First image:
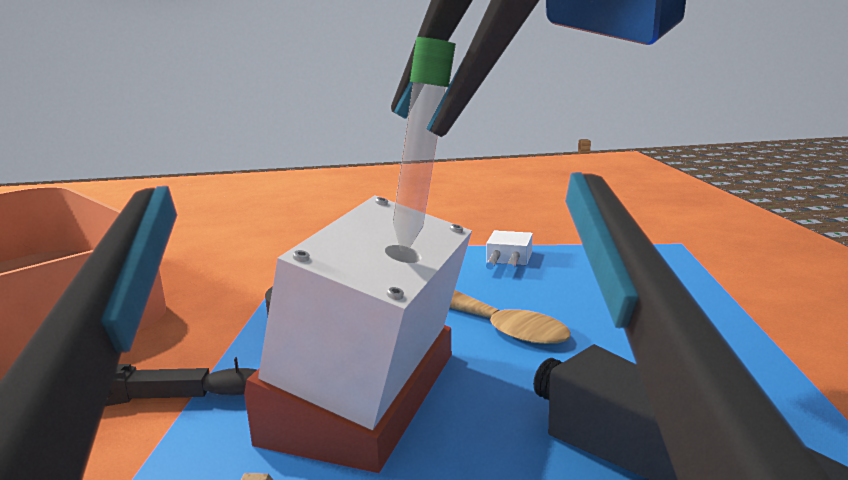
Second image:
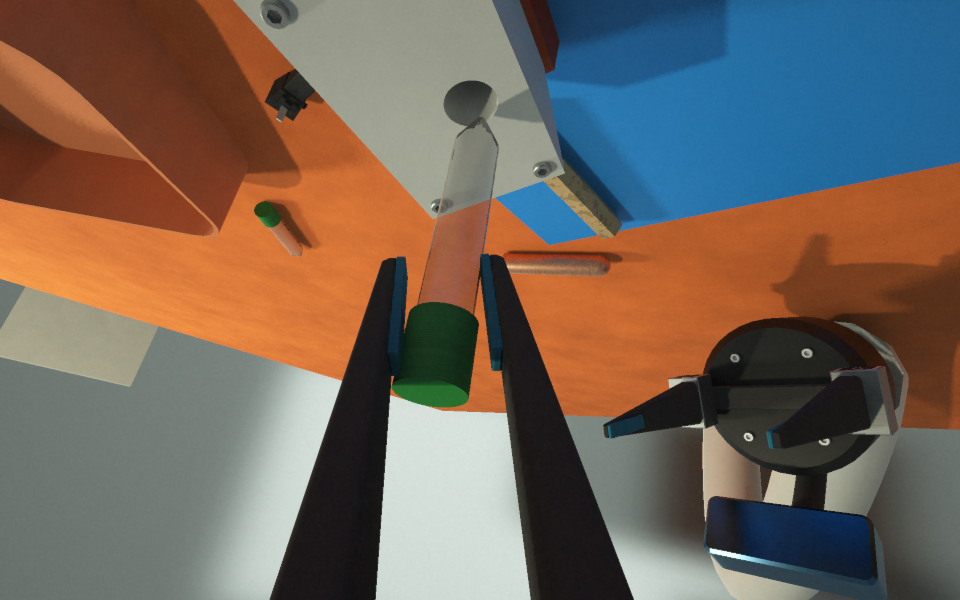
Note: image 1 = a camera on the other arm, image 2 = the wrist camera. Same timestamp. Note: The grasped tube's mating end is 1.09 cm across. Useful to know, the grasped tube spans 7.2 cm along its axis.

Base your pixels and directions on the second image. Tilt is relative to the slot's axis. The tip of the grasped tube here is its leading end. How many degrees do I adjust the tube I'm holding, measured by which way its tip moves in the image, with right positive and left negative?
-10.3°
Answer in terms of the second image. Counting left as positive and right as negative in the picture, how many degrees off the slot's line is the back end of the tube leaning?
10.3°
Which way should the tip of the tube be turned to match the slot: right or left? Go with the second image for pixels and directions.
Left
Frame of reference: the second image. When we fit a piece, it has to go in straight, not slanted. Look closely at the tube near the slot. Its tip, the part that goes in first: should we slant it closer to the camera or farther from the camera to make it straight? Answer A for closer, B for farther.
A
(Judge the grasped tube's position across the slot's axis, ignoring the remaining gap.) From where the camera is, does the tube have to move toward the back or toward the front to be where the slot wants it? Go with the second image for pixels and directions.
front
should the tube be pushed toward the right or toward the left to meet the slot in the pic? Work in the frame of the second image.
toward the left
